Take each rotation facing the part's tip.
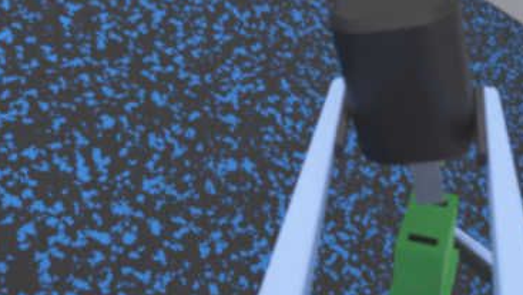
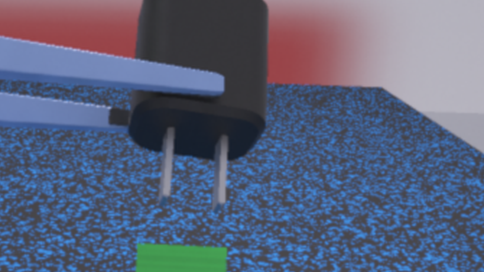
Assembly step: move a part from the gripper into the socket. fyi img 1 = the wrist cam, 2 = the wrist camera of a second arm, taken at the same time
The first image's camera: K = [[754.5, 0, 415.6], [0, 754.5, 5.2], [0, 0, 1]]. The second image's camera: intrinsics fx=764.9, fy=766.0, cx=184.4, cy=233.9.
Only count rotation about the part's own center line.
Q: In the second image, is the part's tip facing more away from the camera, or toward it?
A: toward
